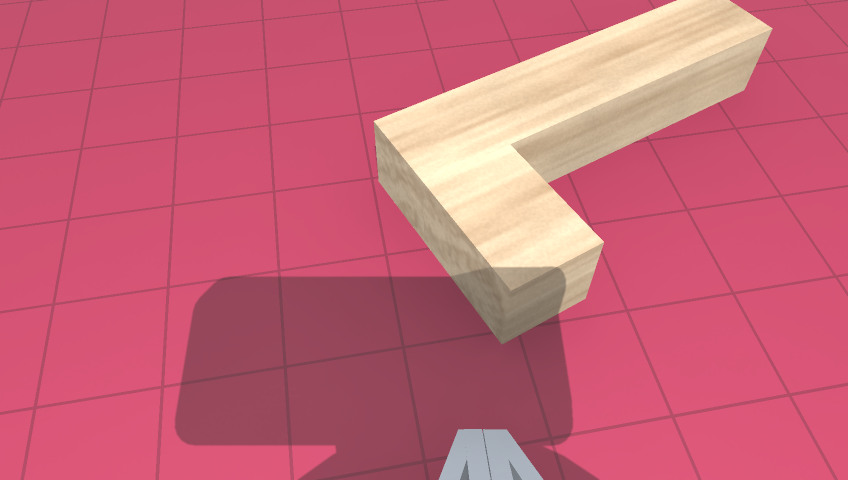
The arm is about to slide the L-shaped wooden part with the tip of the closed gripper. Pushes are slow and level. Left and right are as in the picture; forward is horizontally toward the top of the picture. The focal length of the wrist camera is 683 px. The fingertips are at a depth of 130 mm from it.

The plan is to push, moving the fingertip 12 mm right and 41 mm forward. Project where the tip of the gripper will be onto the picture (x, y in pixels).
(525, 271)

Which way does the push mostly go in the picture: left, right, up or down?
up

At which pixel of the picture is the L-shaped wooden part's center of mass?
(563, 132)

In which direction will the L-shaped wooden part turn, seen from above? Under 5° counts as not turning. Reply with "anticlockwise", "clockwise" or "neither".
neither
